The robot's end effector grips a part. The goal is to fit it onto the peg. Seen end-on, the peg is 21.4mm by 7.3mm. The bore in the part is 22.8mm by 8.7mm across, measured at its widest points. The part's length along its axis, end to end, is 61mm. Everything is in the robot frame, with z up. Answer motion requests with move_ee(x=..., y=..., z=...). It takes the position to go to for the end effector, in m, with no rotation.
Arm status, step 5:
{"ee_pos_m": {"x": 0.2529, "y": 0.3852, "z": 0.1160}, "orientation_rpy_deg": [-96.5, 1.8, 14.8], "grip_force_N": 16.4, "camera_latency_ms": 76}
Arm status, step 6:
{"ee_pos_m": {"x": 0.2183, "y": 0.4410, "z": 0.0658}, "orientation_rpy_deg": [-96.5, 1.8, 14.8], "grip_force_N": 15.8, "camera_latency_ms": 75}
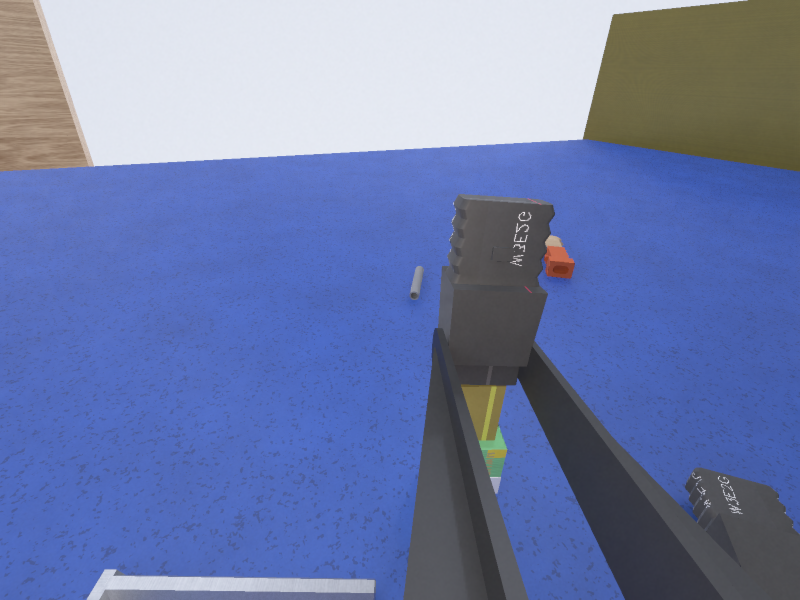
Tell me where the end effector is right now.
{"x": 0.2183, "y": 0.4410, "z": 0.0658}

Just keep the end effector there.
move_ee(x=0.2183, y=0.4410, z=0.0658)
